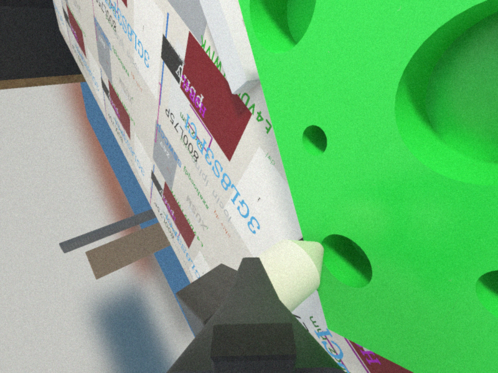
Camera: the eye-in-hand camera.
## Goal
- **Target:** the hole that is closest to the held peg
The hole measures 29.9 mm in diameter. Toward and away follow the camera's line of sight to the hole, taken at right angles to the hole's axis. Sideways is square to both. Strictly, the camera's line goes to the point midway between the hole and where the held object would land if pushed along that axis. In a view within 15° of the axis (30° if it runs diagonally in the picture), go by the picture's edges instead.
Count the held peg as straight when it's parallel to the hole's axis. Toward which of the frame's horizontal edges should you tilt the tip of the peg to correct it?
Toward the bottom edge
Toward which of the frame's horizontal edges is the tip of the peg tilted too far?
Toward the top edge
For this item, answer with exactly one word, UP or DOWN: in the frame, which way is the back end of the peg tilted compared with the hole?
DOWN
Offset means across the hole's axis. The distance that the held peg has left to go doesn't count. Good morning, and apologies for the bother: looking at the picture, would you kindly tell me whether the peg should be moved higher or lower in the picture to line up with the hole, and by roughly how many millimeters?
Lower, by 12.9 mm
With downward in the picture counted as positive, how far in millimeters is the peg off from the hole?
-12.9 mm
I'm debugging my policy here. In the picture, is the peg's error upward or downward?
Upward
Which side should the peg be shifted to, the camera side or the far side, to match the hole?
The camera side, 6.2 mm.
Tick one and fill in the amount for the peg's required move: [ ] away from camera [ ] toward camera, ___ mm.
Toward camera, 6.2 mm
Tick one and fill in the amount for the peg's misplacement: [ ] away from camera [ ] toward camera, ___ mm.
Away from camera, 6.2 mm
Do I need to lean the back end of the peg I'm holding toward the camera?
Yes.
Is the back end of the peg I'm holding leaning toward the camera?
No.
